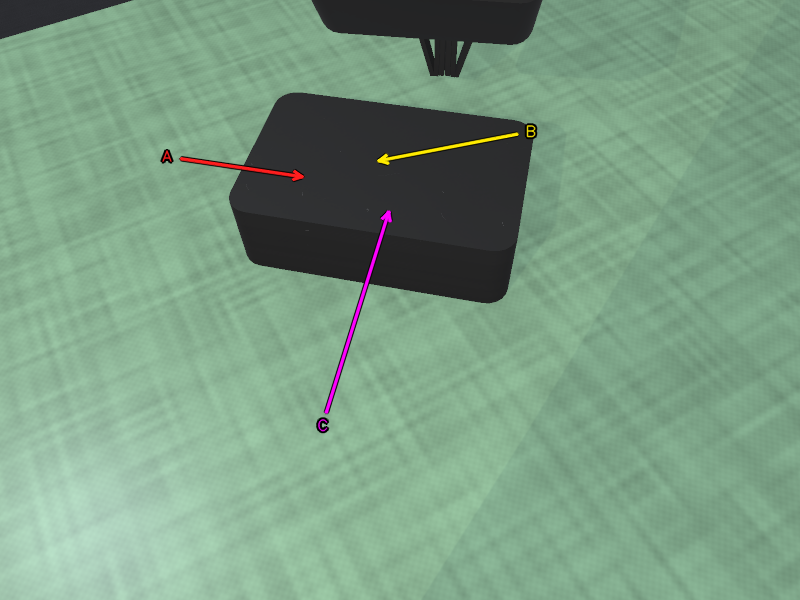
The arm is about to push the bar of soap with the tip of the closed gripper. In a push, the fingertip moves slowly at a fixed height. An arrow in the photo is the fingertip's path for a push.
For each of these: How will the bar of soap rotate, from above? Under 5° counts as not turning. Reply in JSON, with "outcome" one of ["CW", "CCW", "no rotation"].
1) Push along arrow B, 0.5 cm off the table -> {"outcome": "CCW"}
